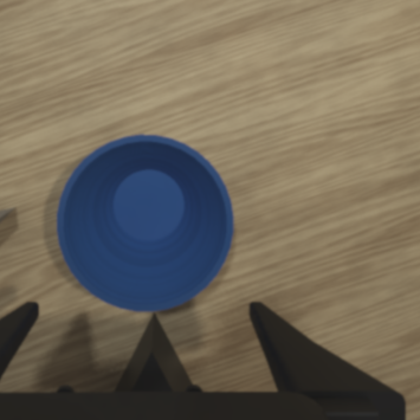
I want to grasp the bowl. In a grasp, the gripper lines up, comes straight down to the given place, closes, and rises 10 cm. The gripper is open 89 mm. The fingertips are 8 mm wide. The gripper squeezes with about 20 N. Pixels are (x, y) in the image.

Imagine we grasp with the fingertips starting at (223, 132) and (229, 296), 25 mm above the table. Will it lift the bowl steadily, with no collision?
No.
